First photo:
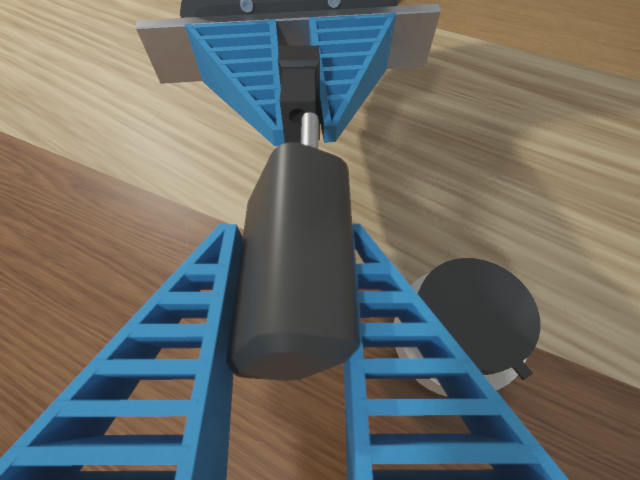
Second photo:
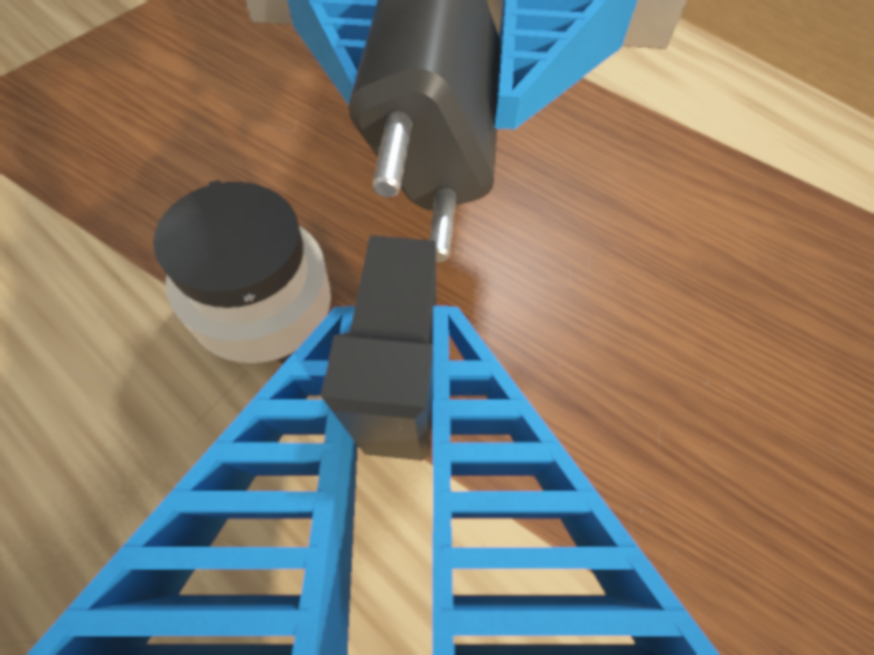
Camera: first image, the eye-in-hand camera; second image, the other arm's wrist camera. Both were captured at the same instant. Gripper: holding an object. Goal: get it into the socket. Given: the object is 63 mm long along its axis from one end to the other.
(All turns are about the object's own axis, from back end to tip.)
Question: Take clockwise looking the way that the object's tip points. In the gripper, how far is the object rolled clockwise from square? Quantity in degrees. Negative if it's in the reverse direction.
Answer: +26
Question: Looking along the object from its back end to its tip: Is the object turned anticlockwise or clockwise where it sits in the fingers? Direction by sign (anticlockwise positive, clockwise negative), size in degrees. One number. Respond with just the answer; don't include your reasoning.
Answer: -26
